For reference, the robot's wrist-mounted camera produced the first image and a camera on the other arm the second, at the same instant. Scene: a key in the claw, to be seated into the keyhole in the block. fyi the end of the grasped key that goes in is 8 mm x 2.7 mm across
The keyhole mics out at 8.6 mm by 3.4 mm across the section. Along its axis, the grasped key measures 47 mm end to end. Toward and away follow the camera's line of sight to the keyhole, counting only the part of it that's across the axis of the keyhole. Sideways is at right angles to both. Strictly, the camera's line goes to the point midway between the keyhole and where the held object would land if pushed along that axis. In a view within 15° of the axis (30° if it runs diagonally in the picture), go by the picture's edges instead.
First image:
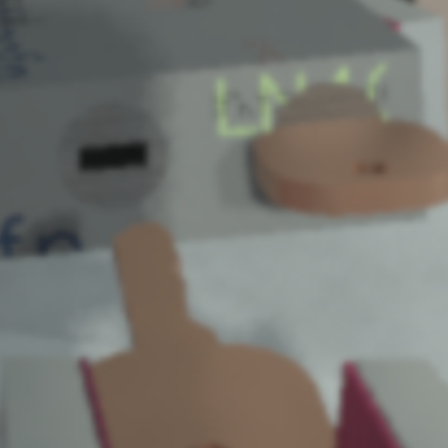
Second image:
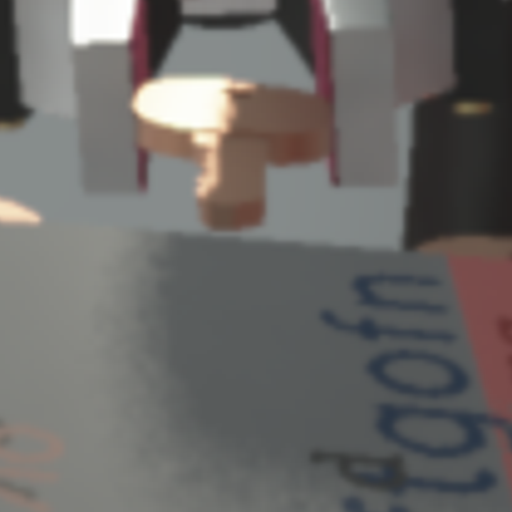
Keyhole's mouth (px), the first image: (113, 156)
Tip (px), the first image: (147, 234)
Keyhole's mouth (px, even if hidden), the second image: (223, 346)
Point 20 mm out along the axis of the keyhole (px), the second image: (221, 242)
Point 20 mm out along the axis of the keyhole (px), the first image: (139, 214)
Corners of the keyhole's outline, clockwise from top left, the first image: (77, 147), (146, 140), (148, 166), (79, 172)
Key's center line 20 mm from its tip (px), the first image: (173, 333)
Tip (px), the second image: (221, 217)
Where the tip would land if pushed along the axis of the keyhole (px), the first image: (112, 157)

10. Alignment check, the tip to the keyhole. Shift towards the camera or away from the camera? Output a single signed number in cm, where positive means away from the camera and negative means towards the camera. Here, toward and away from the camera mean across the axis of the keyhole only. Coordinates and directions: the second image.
-0.01
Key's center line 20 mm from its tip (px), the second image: (228, 159)
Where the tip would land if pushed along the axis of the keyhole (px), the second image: (223, 347)

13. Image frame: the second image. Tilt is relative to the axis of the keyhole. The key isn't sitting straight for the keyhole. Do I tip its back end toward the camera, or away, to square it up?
Toward

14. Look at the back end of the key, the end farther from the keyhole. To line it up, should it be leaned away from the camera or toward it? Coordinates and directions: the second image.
Toward it
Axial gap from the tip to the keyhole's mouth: 2.57 cm

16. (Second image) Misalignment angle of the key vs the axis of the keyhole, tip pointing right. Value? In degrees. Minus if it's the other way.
-2

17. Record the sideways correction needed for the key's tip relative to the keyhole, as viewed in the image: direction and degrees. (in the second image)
Right, 2°

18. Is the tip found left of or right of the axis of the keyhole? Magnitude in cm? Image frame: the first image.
0.00 cm
